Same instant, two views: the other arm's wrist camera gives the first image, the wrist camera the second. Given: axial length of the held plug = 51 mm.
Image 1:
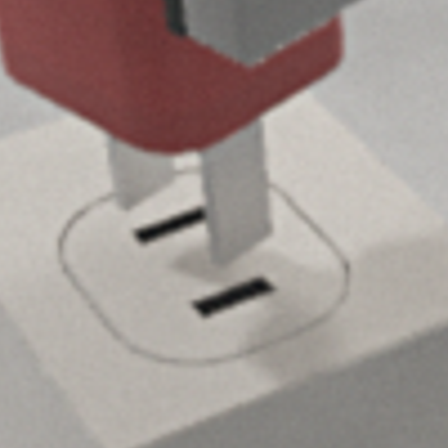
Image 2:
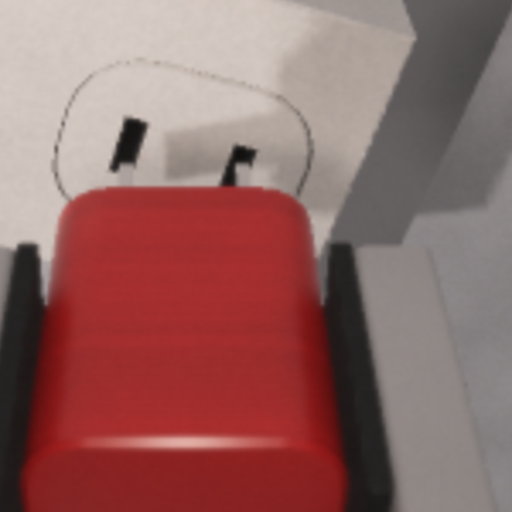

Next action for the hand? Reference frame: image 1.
Turn the held plug 17 degrees clockwise, as seen from its rear end. Then slide it straight in.
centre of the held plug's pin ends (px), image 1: [193, 224]
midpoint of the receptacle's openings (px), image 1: [201, 260]
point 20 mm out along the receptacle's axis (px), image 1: [178, 73]
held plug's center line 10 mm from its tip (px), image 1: [182, 130]
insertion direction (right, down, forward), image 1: [0.05, 0.71, 0.70]
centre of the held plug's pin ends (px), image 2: [184, 186]
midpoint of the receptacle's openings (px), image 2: [182, 160]
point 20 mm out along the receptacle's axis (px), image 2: [182, 265]
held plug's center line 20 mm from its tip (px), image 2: [184, 297]
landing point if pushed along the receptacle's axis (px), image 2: [184, 164]
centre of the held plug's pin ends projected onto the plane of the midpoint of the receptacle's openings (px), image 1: [198, 263]
